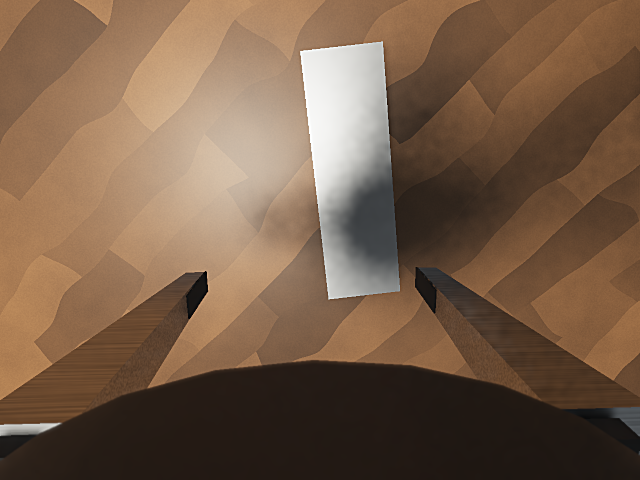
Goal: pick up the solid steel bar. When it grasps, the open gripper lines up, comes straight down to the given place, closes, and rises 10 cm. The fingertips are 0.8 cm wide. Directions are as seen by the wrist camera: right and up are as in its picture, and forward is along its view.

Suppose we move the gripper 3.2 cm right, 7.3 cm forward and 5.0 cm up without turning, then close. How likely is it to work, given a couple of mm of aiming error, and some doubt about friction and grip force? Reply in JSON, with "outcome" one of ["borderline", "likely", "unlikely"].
{"outcome": "likely"}

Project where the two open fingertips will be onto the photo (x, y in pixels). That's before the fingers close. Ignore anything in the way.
(302, 177) and (443, 175)

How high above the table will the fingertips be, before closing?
0.8 cm

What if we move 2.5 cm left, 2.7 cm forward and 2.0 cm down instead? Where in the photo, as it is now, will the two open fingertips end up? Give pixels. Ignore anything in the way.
(166, 319) and (343, 315)

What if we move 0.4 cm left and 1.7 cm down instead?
(196, 326) and (404, 321)

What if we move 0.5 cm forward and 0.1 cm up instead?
(210, 277) and (412, 273)

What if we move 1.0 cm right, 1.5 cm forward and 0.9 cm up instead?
(242, 254) and (431, 251)

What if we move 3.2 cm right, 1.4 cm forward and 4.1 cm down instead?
(295, 379) and (485, 374)

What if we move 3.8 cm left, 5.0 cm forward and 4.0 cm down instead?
(159, 352) and (316, 348)

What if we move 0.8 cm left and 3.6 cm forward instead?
(212, 273) and (381, 269)

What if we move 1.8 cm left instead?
(158, 280) and (366, 276)
